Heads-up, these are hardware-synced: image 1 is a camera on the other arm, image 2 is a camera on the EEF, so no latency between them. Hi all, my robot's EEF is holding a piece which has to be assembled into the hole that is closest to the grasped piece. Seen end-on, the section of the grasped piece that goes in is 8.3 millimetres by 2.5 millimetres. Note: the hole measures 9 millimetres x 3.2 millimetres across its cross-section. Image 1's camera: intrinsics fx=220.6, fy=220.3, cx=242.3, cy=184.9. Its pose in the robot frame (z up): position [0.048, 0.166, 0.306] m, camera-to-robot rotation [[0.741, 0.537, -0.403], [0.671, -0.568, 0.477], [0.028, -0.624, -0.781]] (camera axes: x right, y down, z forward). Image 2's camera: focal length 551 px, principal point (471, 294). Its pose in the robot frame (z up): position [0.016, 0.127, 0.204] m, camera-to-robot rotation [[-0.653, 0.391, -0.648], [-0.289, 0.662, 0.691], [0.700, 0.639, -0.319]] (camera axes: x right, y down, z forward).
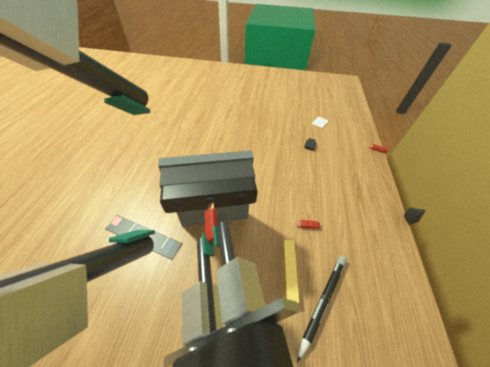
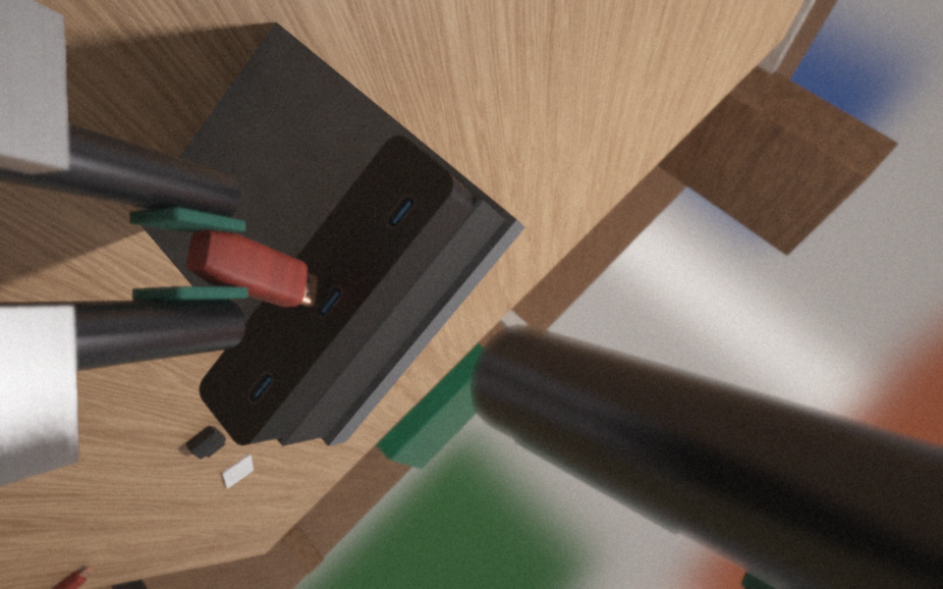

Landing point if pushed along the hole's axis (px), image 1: (210, 201)
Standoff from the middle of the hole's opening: 3 mm
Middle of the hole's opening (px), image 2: (328, 302)
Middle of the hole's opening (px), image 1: (210, 199)
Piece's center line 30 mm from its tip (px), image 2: (217, 256)
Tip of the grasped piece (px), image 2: (312, 291)
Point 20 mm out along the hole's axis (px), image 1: (211, 217)
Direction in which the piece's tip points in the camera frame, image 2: [0.41, 0.24, 0.88]
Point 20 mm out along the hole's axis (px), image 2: (278, 293)

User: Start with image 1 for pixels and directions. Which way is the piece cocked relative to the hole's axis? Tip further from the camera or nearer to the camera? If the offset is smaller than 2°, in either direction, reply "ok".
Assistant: Nearer

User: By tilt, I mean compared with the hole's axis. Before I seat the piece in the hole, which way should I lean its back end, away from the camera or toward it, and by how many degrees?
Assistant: Toward the camera, by 9 degrees.
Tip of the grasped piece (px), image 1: (210, 204)

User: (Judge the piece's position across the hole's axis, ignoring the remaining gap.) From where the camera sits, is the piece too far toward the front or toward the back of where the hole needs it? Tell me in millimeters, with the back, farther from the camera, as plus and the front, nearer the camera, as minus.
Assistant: +4 mm
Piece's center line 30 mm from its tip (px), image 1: (212, 234)

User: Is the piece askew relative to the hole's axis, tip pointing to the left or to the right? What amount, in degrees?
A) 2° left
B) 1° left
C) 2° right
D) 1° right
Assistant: C

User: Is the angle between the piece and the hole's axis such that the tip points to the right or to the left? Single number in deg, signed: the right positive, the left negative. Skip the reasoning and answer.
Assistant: 2
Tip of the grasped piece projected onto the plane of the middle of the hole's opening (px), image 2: (319, 292)

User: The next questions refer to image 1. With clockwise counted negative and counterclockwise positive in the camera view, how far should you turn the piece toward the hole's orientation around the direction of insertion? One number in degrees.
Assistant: -43°

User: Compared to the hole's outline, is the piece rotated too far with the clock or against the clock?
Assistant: against
